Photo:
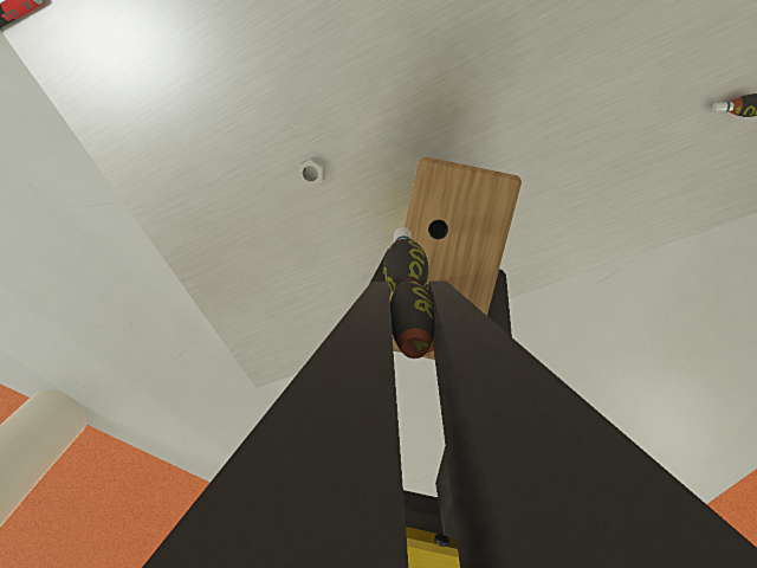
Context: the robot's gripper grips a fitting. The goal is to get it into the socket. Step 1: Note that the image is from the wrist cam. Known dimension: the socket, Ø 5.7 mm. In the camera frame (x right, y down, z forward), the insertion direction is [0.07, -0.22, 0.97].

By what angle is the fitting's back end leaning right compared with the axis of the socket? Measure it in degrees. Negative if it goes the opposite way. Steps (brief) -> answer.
Tip at [402, 235]
50 mm back along its center line: [414, 342]
If it were straight, that would be at [396, 268]
The difference has a component of 18.4 px right
At about 5.13 px/mm, that's 18.4 / 5.13 = 3.6 mm
Its back end leans asin(3.6 / 50) = 4° that way, so its tip points left
=> +4
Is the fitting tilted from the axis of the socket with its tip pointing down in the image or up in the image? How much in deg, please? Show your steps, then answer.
Tip at [402, 235]
50 mm back along its center line: [414, 342]
If it were straight, that would be at [396, 268]
The difference has a component of 77.2 px down in the image
At about 4.94 px/mm, that's 77.2 / 4.94 = 15.6 mm
Its back end leans asin(15.6 / 50) = 18° that way, so its tip points up in the image
=> Up, 18°
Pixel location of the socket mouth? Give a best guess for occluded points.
[438, 229]
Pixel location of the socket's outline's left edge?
[429, 229]
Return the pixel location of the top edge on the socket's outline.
[438, 220]
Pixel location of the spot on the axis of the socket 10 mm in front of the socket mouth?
[440, 233]
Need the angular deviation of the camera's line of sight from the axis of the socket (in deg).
7°
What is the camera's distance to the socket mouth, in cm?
15.7 cm
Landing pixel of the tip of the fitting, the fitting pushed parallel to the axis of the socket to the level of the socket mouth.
[403, 230]
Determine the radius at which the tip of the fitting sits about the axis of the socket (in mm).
10.8 mm
